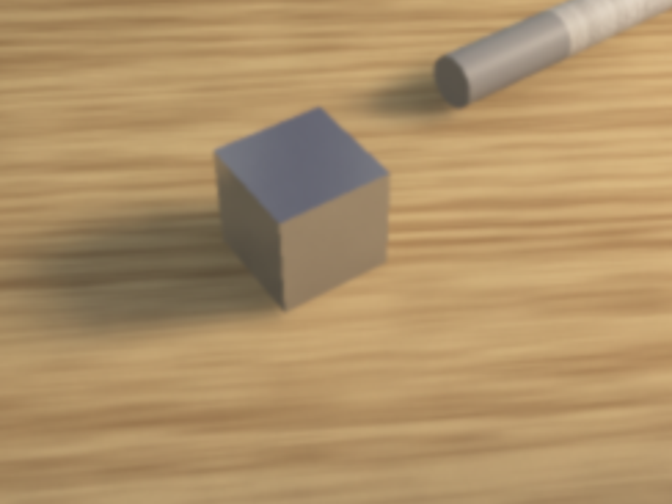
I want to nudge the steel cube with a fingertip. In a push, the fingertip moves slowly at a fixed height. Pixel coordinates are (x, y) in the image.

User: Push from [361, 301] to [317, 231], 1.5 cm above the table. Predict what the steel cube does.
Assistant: It slides along with almost no turn.
